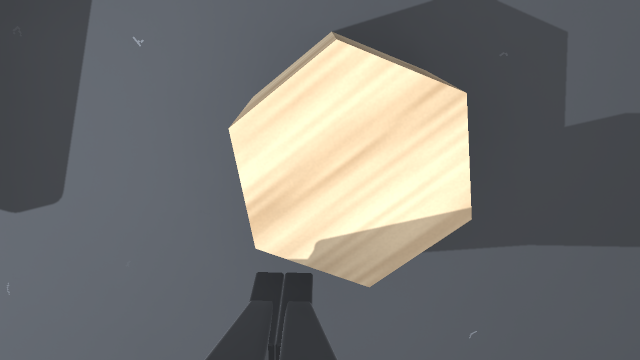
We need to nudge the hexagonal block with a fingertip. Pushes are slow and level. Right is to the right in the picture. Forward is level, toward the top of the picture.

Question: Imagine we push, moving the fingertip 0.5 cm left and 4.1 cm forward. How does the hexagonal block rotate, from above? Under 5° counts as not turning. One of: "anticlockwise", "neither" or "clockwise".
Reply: clockwise

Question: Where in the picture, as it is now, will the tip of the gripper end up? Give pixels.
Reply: (265, 167)

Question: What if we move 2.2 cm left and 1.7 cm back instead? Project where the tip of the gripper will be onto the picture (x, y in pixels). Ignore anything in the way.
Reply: (223, 323)
